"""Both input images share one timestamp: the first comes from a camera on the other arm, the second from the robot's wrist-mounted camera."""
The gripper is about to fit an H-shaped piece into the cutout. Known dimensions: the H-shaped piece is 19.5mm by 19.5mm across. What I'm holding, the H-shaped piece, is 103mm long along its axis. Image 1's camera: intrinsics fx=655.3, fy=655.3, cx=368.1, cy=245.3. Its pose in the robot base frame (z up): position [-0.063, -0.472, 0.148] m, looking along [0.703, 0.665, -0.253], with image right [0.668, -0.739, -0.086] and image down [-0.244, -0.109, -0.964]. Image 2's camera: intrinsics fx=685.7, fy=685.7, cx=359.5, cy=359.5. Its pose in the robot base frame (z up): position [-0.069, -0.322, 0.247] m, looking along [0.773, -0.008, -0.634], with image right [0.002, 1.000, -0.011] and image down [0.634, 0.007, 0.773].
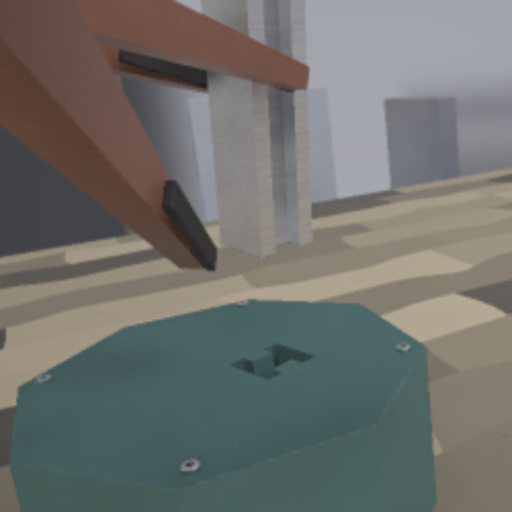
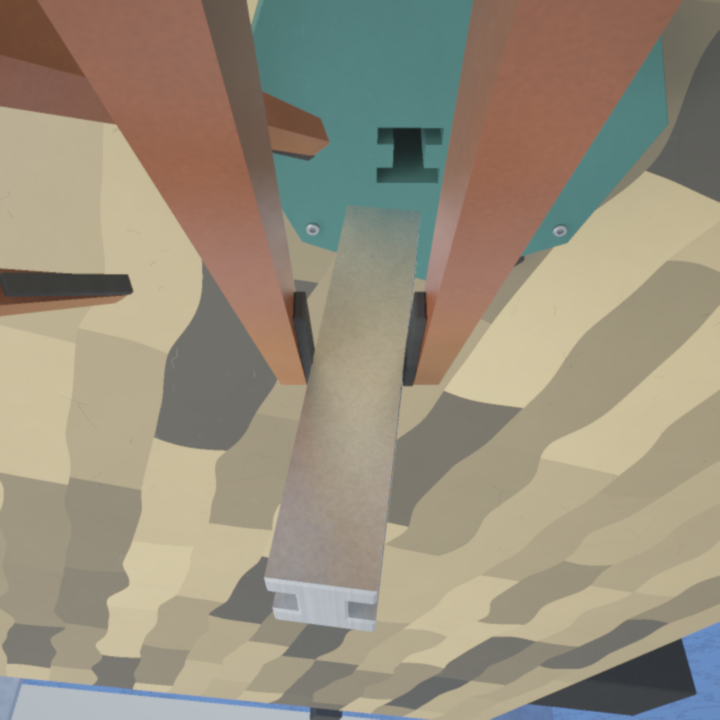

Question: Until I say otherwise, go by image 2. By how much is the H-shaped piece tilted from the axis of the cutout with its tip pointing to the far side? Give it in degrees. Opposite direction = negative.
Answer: 1
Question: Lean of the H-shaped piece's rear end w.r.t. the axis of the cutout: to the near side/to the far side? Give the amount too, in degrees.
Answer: Near side, 1 degree
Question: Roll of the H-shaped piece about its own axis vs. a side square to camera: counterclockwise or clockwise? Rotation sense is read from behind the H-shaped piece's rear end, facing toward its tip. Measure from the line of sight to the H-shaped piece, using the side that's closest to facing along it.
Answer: Counterclockwise
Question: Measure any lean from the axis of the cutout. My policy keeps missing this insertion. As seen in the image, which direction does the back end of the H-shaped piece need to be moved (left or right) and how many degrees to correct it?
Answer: Right, 7 degrees
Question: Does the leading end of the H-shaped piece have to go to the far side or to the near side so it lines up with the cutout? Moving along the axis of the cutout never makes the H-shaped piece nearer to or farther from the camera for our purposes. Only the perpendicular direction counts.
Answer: Far side
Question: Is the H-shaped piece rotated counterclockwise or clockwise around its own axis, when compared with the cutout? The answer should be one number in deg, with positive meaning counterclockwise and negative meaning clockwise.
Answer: 0
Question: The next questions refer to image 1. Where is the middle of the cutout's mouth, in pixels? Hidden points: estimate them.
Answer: (272, 360)
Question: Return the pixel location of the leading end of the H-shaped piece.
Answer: (266, 243)
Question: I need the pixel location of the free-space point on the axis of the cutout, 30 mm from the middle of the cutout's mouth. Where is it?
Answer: (260, 273)
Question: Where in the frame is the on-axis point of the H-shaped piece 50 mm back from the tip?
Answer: (257, 72)
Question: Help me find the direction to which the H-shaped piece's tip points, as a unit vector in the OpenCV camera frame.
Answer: [0.00, 0.94, 0.33]
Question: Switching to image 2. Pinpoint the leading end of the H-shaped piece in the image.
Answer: (383, 235)
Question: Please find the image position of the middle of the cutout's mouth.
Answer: (408, 156)
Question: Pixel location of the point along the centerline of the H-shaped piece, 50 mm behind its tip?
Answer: (360, 377)
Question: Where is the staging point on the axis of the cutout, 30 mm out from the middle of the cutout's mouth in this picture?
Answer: (412, 217)
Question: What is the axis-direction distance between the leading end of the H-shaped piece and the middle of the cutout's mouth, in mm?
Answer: 42 mm
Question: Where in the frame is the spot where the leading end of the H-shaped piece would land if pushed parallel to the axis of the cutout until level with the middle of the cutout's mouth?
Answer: (381, 148)
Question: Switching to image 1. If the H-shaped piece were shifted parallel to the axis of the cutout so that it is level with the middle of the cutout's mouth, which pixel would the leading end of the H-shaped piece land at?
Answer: (282, 370)
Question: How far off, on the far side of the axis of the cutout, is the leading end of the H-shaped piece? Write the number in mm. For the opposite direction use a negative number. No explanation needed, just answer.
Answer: -9
